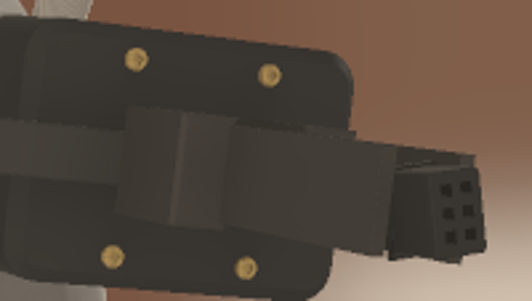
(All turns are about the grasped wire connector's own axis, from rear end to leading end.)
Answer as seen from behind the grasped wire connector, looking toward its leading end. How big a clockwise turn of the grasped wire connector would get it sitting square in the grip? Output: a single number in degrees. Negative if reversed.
-12
